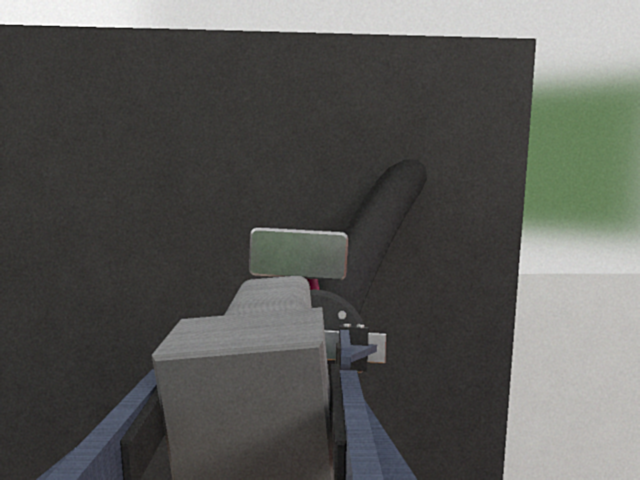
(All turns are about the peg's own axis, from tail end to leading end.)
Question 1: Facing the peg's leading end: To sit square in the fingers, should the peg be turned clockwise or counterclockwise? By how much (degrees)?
5° counterclockwise
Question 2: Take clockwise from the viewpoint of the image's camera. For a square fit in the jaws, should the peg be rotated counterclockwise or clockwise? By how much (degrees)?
5° clockwise
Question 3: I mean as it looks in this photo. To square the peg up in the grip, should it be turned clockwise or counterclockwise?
clockwise
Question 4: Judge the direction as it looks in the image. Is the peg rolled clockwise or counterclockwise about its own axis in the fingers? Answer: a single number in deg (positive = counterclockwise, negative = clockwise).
5
